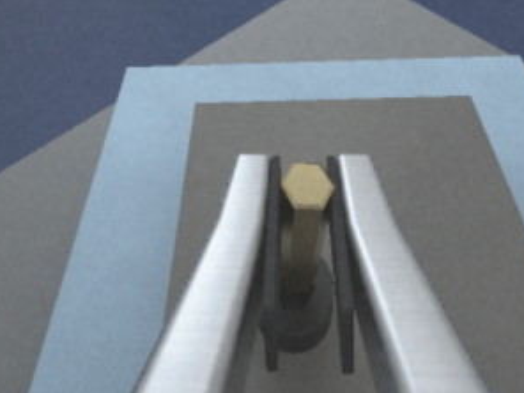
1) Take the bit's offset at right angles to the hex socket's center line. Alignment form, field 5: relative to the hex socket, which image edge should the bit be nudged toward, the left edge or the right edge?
Left edge
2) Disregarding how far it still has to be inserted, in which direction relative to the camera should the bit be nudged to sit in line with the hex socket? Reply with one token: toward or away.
toward
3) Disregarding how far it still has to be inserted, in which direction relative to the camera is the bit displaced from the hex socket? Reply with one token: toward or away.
away
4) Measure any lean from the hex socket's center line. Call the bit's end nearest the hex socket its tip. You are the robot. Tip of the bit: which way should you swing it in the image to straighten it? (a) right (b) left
a
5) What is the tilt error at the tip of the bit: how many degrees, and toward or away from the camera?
5° away from the camera
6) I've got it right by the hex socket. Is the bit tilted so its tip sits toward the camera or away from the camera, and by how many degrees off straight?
Tip away from the camera, 5°
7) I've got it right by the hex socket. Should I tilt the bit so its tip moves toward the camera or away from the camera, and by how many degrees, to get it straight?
Tip toward the camera, 5°
